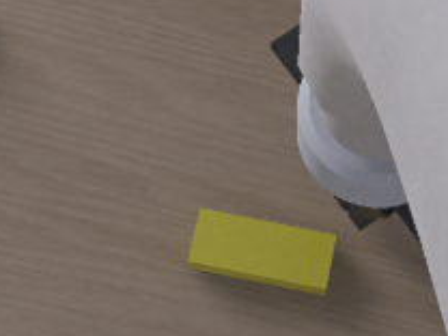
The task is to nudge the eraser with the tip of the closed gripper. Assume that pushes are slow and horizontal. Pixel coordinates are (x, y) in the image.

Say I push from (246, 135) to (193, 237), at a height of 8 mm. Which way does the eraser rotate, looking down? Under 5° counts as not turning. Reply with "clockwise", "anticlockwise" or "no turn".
anticlockwise
